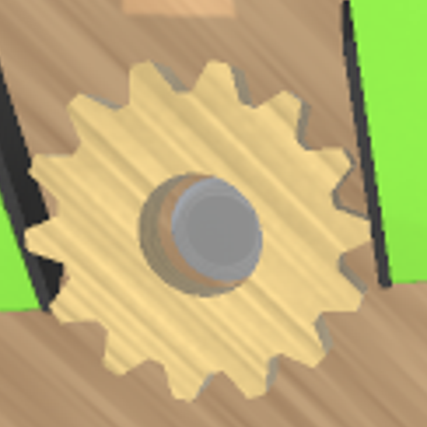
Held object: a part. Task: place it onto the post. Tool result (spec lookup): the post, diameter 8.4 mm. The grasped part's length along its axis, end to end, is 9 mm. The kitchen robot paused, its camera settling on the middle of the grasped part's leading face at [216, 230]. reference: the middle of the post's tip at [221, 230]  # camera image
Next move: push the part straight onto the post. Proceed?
Yes. It's lined up and straight, so push it straight on.
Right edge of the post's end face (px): [256, 230]
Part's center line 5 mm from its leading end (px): [207, 233]
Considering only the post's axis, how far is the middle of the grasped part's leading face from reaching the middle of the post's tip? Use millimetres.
Unclear from nearly end-on: probably 0 to 13 mm. A look from the side would help.
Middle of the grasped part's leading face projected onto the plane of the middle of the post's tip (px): [222, 228]
